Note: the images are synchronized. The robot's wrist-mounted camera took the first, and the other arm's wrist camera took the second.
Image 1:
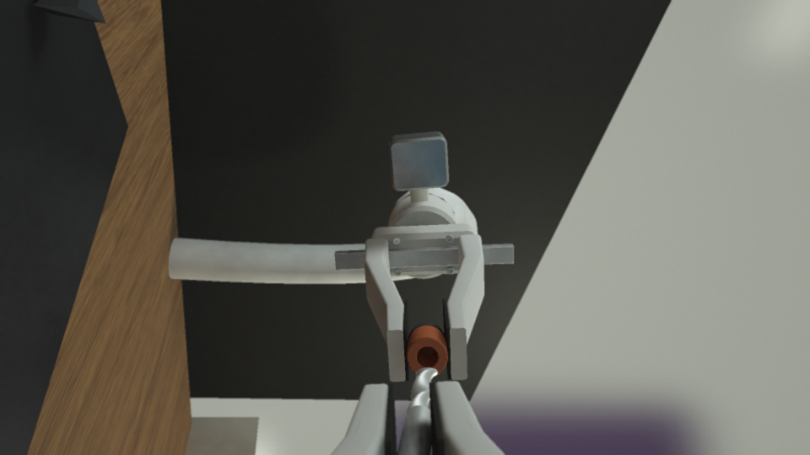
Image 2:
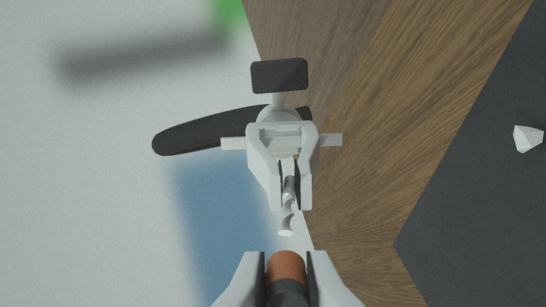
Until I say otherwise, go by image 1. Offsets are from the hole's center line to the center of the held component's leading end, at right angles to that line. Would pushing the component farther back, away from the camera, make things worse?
No
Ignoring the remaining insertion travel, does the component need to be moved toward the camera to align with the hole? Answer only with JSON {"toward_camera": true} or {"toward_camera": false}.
{"toward_camera": false}
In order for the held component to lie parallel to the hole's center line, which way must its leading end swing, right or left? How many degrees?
left, 4°
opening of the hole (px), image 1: [427, 357]
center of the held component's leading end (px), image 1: [426, 372]
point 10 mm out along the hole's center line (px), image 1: [427, 366]
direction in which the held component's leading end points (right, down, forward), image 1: [0.11, -0.05, 0.99]
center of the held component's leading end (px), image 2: [285, 233]
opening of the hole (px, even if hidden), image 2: [285, 267]
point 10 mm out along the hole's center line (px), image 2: [285, 252]
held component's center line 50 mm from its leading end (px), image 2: [289, 189]
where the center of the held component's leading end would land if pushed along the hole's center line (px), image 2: [286, 262]
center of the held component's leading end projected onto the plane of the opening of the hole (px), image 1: [426, 351]
